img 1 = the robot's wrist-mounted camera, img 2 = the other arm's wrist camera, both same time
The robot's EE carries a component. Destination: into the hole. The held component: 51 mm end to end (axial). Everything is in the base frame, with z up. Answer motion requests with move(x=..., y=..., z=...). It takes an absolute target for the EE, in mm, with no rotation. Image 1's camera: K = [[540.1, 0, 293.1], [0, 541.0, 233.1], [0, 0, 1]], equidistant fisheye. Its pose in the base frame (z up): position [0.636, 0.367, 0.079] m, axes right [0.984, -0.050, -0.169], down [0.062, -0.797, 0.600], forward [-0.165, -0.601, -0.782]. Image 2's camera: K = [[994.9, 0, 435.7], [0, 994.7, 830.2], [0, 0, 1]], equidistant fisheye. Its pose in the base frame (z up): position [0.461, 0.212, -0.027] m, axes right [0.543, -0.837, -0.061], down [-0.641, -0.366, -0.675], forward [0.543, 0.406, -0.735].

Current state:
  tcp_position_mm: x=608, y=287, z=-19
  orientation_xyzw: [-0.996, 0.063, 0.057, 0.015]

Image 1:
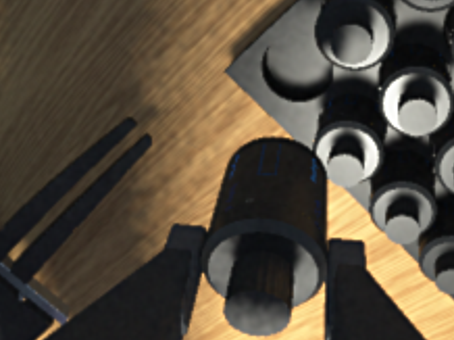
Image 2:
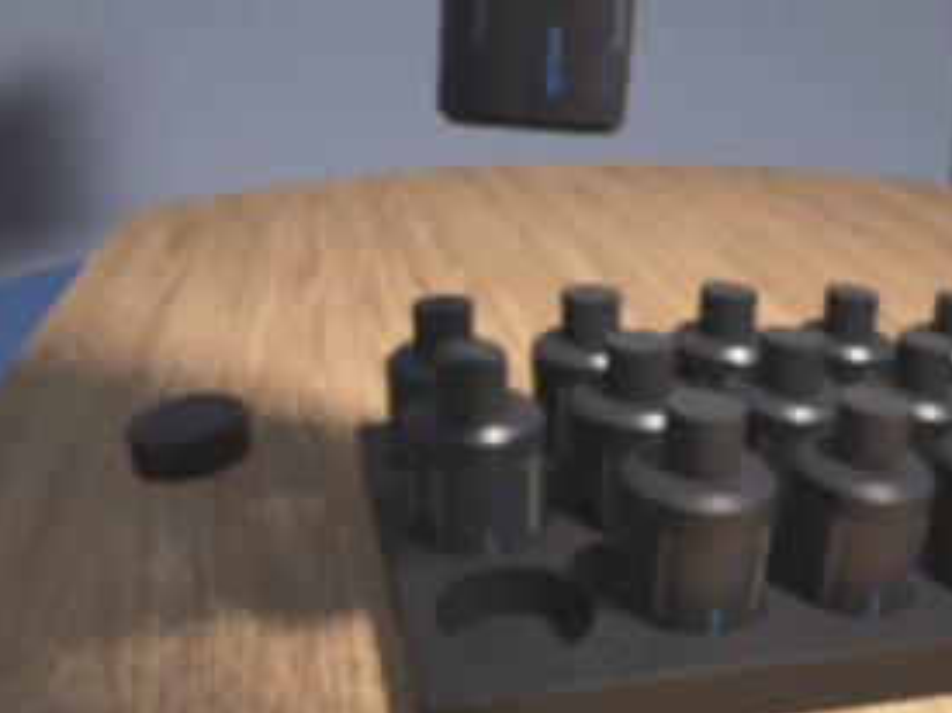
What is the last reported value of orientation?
[-0.996, 0.063, 0.057, 0.015]

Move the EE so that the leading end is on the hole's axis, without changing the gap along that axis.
move(x=599, y=287, z=-19)

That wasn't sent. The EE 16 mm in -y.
move(x=608, y=271, z=-19)
